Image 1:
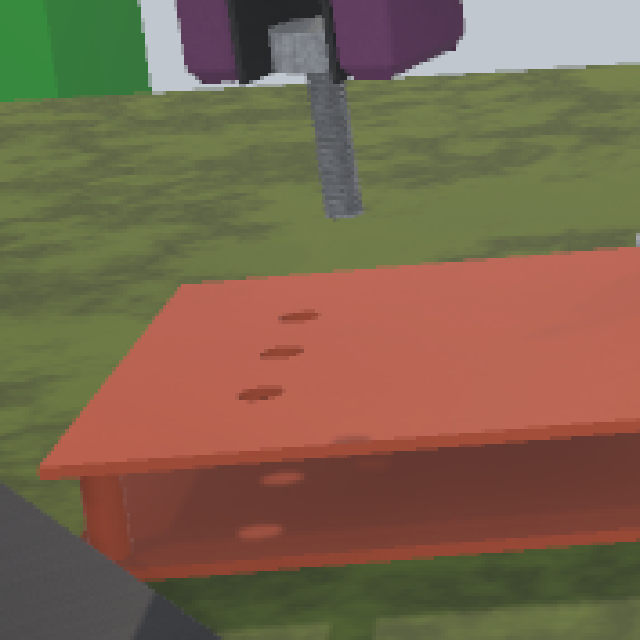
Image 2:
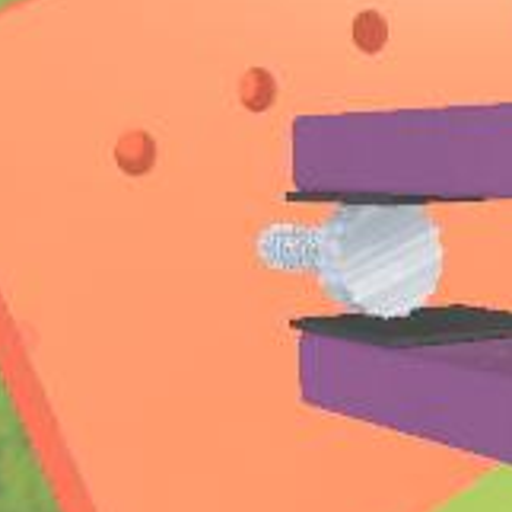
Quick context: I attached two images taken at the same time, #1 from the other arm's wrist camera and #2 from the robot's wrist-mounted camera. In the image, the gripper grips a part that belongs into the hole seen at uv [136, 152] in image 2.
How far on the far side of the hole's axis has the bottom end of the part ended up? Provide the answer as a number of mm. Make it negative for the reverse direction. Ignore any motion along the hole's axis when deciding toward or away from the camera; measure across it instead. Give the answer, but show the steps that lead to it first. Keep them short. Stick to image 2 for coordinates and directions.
Image 2: leading end at (276, 246), hole at (136, 152)
Image 1: leading end at (344, 214), hole at (260, 393)
Let g be the gap along the axis, d the offset away from image 2's camera, and s the offset downward in image 2
s ≈ 10.7 mm
In image 2 it looks 15.4 mm out along the axis: 0.45 g + 0.89 d - 0.06 s = 15.4
In image 1 it looks 20.6 mm out along the axis: 0.96 g + 0.22 d - 0.16 s = 20.6
Solving: g = 21.6 mm, d = 7.1 mm
Final answer: +7.1
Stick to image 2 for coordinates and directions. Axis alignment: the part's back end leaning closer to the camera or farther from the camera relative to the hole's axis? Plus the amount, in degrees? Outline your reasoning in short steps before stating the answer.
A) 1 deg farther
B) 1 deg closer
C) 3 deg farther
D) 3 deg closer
Leading end at (276, 246)
20 mm back along its center line: (372, 255)
If it were straight, that would be at (381, 254)
The difference has a component of 9.3 px closer to the camera
At about 8.19 px/mm, that's 9.3 / 8.19 = 1.1 mm
Its back end leans asin(1.1 / 20) = 3° that way, so its leading end points farther from the camera
Final answer: D
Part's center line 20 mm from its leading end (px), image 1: (321, 53)
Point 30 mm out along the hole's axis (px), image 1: (231, 157)
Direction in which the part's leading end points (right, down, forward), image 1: [0.10, 0.95, 0.29]
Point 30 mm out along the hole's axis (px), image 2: (263, 148)
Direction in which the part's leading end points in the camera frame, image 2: [-0.37, 0.00, 0.93]
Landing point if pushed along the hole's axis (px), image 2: (185, 239)
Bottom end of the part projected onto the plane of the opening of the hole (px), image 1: (363, 381)
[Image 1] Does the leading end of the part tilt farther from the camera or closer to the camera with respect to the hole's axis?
Farther
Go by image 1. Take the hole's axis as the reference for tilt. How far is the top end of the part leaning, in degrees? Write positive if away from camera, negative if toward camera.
-3°
